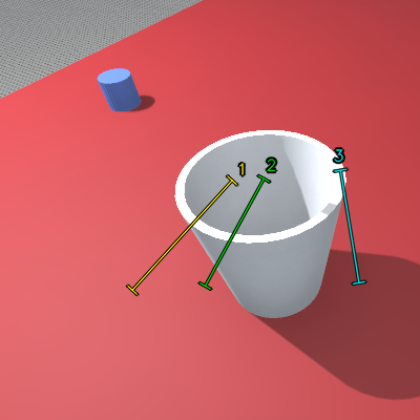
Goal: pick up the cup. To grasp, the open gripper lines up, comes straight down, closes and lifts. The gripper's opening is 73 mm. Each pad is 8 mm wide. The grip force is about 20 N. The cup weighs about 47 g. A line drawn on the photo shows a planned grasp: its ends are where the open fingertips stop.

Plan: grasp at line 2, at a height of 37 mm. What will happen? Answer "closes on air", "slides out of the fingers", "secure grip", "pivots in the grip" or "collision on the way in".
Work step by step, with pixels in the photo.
Open fingertips: [205, 286] and [263, 178]
Way in: clear.
The fingers overlap it by 35 mm from their tips.
Width at the pads: 65 mm
Once gripped, the pads press on it about 20° from head-on.
Weight: about 47 g
Center of mass: [271, 238], 17 mm horizontally from the middle of where it's gripped
The pads can hold that.
Answer: secure grip
